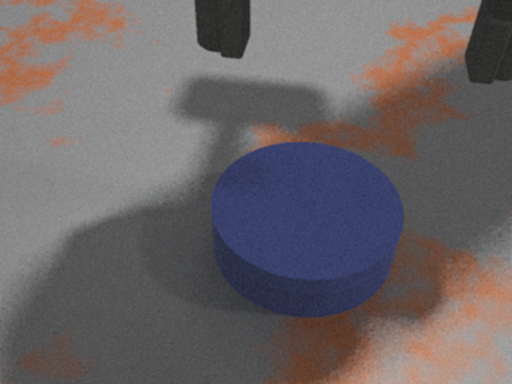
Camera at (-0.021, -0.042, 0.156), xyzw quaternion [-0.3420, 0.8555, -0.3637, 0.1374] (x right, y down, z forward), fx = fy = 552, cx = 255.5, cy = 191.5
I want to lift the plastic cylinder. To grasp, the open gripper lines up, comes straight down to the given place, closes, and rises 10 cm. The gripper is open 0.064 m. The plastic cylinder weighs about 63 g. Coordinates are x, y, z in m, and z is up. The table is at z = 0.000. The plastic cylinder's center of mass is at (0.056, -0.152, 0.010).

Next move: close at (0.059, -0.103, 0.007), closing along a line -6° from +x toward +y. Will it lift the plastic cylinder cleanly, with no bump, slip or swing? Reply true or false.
false
